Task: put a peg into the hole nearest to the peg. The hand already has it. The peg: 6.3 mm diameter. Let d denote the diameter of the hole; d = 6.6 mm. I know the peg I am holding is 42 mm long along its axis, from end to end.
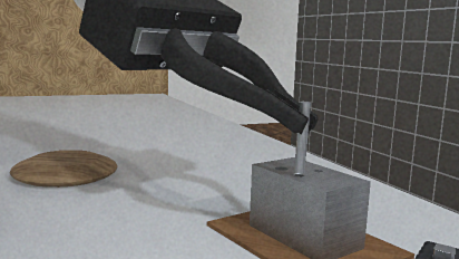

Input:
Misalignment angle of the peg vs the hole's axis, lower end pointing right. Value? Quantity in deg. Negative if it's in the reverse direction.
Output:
-1
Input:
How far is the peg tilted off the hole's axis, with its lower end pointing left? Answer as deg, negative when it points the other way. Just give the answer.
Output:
1
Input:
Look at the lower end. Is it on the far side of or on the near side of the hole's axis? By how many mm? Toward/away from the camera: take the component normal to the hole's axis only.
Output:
Unclear from this view: somewhere between 14 mm to the near side and 3 mm to the near side. I'd look again from closer, or from another side.
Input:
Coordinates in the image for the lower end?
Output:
(299, 171)
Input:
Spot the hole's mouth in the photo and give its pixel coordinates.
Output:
(299, 174)
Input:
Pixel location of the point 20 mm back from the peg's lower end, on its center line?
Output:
(302, 139)
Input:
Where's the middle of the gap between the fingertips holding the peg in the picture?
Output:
(308, 125)
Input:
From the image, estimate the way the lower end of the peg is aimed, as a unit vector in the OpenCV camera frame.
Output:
[-0.04, 0.97, 0.24]
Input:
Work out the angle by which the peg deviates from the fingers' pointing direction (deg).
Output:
69
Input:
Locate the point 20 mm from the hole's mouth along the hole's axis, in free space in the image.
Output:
(301, 142)
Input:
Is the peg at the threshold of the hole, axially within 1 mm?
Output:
No
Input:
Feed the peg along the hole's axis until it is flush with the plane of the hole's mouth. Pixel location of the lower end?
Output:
(298, 176)
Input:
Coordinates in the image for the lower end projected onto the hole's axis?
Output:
(299, 169)
